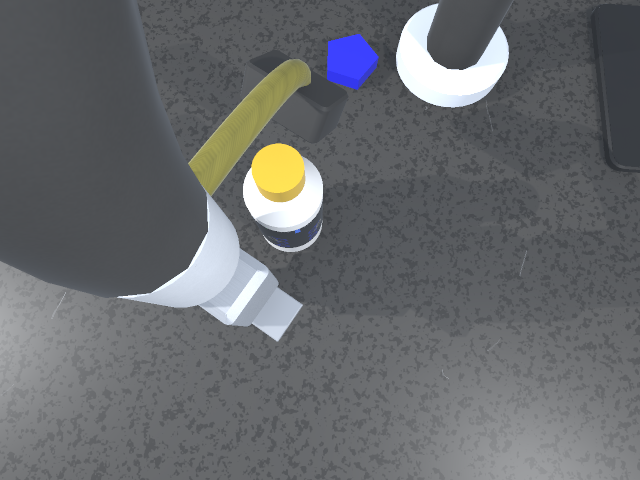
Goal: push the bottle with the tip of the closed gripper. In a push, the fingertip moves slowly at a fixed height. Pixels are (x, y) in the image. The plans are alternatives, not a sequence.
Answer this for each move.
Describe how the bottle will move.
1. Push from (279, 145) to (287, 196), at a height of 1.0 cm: It slides along, and stays upright.
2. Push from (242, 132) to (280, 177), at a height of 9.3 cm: It starts to tip over.
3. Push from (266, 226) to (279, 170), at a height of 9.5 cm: It starts to tip over.
